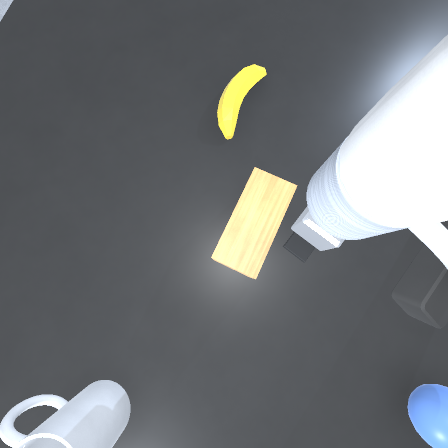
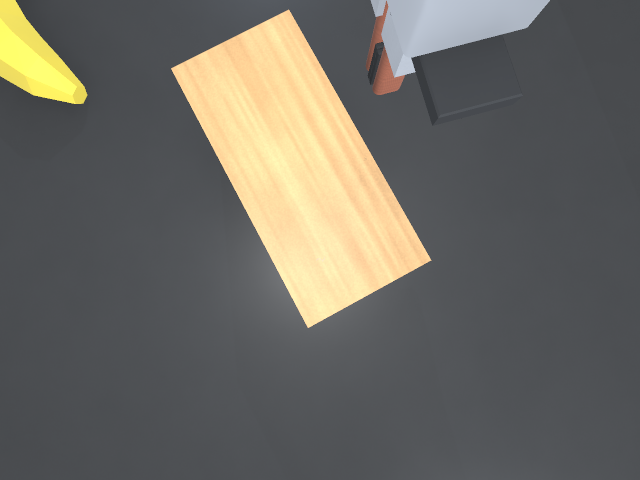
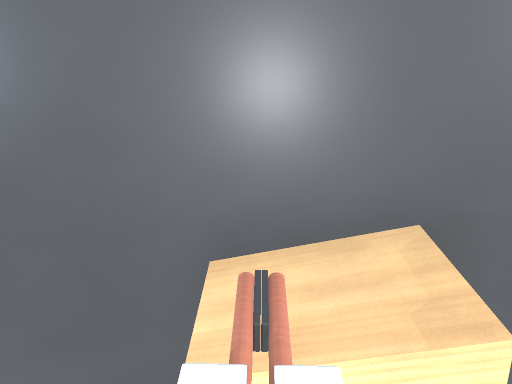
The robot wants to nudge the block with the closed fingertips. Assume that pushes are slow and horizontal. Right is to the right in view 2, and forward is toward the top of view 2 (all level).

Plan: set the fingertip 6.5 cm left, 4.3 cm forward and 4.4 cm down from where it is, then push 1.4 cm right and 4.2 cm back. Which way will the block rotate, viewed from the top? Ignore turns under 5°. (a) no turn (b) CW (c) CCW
a
